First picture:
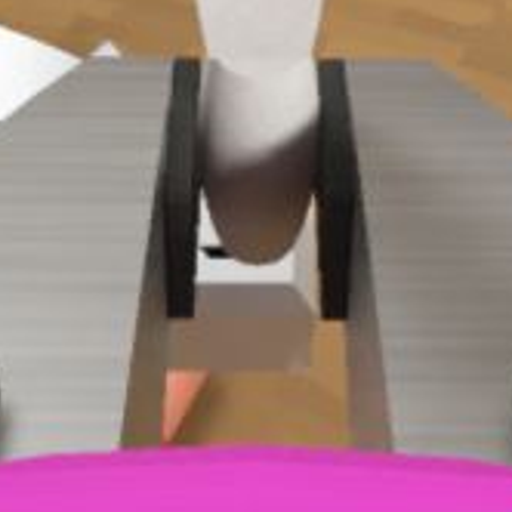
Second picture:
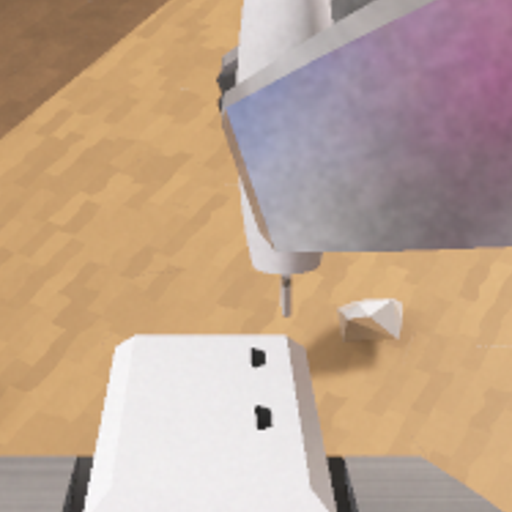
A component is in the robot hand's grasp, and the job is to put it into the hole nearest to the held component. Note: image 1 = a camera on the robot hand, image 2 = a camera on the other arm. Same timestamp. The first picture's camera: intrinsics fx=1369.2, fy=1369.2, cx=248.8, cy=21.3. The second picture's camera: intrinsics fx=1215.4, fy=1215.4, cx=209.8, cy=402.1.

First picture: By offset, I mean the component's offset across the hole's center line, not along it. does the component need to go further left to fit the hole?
yes
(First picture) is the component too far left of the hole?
no
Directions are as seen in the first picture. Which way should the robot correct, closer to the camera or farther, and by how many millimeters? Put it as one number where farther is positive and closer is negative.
+3.0 mm
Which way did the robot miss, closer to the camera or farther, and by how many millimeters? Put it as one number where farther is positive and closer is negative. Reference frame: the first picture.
-3.0 mm
